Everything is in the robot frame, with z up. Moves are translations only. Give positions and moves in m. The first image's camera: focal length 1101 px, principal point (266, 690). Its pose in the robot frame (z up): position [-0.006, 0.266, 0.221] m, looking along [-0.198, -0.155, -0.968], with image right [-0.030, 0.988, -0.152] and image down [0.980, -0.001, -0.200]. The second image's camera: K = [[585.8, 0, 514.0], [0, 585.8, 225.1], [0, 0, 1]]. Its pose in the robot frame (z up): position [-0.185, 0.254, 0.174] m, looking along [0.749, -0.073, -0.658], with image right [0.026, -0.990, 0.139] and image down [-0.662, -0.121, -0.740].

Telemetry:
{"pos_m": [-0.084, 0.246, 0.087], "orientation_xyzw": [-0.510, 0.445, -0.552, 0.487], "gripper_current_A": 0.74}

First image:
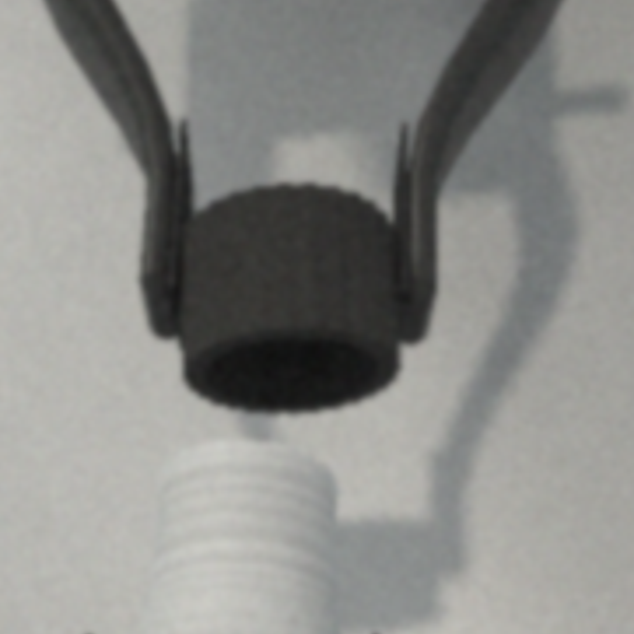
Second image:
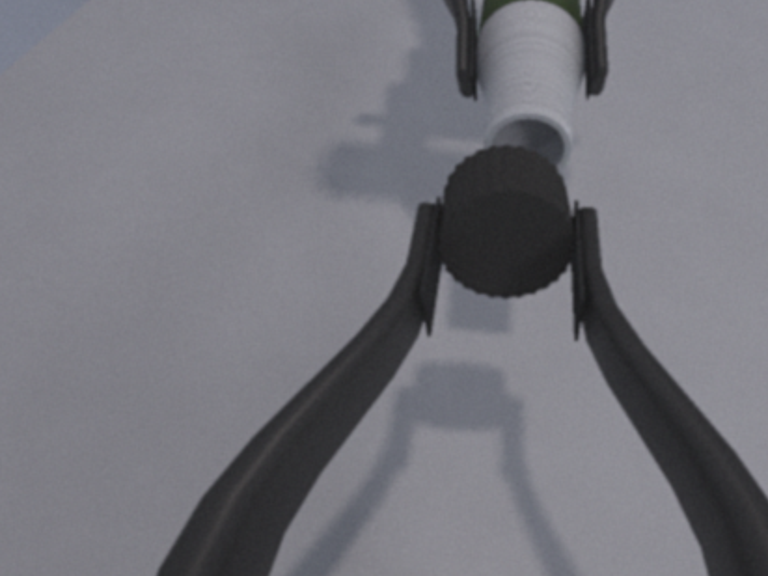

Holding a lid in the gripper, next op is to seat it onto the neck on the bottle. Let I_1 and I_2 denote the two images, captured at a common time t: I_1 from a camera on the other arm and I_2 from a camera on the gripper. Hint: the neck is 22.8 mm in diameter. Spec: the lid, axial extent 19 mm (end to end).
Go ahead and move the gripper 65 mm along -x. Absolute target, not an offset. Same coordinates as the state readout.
[-0.149, 0.246, 0.087]
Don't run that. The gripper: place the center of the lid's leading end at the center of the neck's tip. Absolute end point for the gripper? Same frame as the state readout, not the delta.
[-0.067, 0.241, 0.091]
